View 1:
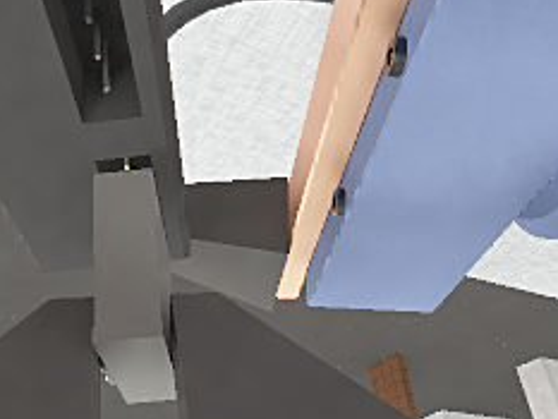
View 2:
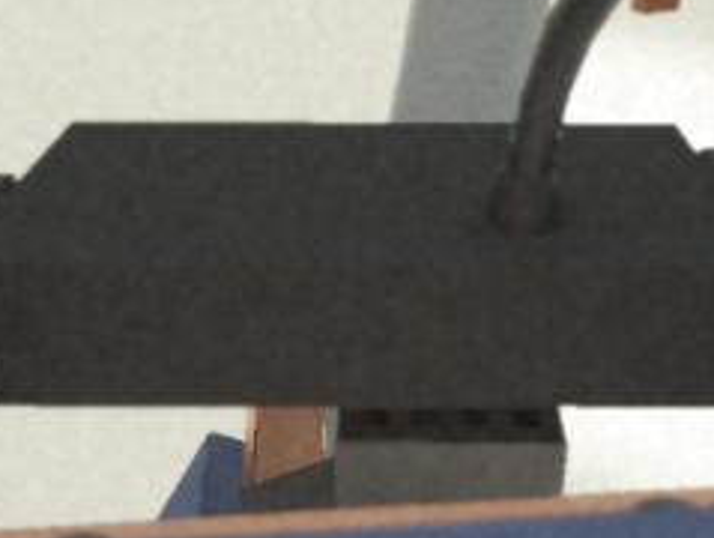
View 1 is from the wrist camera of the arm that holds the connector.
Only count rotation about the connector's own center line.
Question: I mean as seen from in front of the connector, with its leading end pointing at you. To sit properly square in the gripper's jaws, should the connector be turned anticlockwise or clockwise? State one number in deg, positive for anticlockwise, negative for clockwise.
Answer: 7.3

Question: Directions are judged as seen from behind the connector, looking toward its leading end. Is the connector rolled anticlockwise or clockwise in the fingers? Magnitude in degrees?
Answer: Anticlockwise, 7.3°

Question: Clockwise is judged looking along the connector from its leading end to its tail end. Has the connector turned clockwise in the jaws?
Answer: Yes

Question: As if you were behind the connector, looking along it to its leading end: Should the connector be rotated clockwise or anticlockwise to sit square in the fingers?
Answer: Clockwise

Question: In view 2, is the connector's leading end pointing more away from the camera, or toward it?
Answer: Toward
